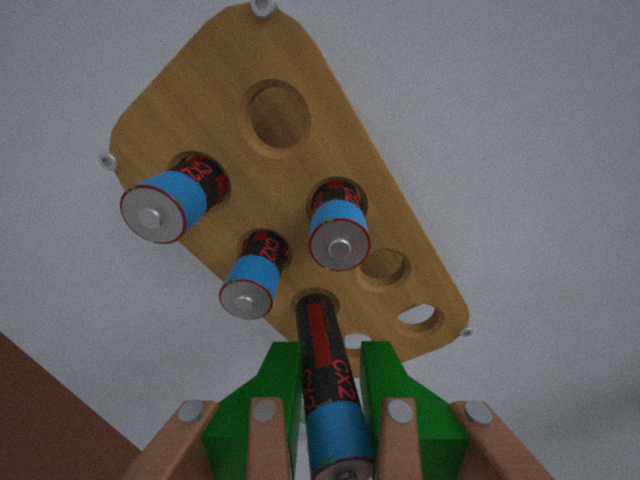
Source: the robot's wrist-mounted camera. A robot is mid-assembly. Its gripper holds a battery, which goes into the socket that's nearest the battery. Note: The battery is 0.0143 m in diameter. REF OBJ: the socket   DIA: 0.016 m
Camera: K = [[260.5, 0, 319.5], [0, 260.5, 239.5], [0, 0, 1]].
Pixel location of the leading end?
(314, 307)
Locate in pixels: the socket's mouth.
(315, 306)
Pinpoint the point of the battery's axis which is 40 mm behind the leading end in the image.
(335, 423)
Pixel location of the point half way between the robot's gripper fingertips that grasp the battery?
(331, 361)
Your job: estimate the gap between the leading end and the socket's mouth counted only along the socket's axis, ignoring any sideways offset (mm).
2.4 mm
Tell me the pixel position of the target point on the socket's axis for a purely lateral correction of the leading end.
(314, 311)
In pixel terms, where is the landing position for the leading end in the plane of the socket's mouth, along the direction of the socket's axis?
(314, 302)
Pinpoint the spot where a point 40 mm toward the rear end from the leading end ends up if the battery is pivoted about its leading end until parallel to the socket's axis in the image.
(306, 427)
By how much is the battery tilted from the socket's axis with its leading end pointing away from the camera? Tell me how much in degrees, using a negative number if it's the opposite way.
1.6
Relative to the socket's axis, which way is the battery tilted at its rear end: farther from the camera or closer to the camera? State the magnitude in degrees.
closer, 1.6°
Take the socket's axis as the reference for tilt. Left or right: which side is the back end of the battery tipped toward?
Right
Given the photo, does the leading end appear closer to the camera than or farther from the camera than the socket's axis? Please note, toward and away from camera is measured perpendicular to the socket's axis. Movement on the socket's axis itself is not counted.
closer
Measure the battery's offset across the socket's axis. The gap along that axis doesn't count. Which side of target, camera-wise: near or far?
Near.
